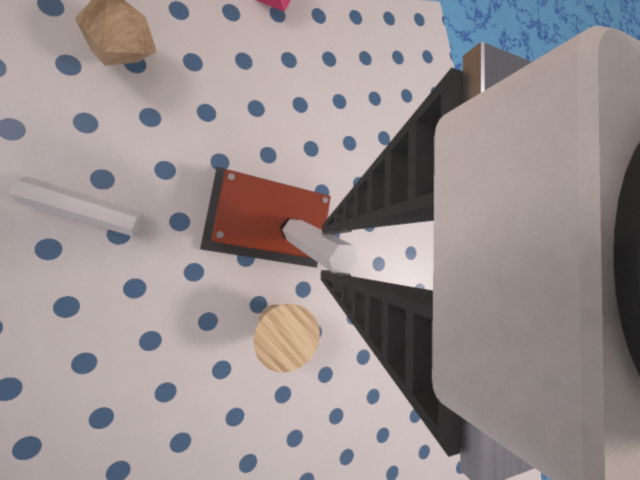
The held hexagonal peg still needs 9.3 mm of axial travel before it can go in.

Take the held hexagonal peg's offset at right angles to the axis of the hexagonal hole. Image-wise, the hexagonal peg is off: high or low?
Low
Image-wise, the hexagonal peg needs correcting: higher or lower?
Higher
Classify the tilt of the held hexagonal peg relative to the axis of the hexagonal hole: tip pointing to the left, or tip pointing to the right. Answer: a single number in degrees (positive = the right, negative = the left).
-8.9
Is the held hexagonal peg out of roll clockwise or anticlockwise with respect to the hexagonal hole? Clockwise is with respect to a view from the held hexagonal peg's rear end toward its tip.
Anticlockwise
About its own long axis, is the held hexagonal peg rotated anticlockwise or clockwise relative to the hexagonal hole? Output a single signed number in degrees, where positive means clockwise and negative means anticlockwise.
-8.0
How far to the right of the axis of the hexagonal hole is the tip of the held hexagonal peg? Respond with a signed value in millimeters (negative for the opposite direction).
-0.2
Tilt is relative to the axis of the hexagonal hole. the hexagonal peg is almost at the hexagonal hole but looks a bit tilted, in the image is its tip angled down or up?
its tip is angled up.
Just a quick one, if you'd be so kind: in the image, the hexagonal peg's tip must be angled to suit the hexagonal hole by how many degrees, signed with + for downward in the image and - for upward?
+16.8°
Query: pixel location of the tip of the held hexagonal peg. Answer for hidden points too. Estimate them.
(294, 230)
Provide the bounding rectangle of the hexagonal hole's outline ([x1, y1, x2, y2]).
[280, 217, 302, 240]
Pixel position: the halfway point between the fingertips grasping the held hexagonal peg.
(325, 252)
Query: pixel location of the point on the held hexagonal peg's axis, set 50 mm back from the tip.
(324, 248)
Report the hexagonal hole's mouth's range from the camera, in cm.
22.6 cm
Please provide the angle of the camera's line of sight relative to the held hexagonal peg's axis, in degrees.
26.8°
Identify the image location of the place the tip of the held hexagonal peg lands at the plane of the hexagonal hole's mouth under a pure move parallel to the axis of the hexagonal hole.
(291, 230)
